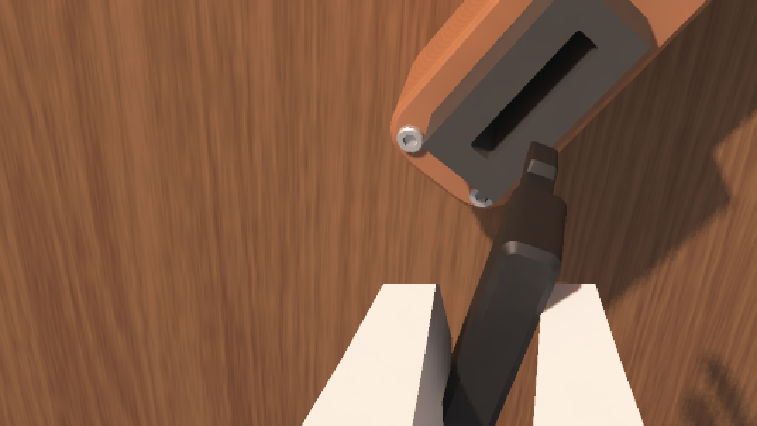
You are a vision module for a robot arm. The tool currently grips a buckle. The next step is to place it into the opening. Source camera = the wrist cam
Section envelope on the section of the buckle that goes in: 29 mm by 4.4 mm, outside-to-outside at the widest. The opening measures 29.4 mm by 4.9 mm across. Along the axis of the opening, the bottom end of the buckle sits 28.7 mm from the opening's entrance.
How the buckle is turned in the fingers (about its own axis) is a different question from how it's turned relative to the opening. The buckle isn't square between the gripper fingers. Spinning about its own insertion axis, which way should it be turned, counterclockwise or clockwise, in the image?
counterclockwise
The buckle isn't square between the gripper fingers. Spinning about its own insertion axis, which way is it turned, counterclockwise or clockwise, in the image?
clockwise
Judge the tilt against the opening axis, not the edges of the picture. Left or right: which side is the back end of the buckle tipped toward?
Left
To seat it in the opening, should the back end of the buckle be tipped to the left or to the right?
right
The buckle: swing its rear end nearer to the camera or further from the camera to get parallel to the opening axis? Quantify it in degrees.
Further, 5°
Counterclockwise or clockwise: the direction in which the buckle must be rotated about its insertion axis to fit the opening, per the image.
clockwise
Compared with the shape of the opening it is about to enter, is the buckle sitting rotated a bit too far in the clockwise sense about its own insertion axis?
No
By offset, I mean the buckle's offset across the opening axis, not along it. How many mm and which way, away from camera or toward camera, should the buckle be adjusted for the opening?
7 mm toward the camera.
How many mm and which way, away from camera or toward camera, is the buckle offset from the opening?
7 mm away from the camera.
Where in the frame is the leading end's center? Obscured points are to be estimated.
(517, 218)
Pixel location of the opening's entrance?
(532, 98)
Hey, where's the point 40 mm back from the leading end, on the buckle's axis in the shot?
(490, 361)
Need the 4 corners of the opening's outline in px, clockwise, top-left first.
(578, 28), (599, 48), (489, 162), (469, 145)
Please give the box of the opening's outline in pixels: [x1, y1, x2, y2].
[469, 28, 599, 162]
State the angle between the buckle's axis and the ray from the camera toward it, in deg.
26°
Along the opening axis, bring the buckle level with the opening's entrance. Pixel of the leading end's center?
(528, 136)
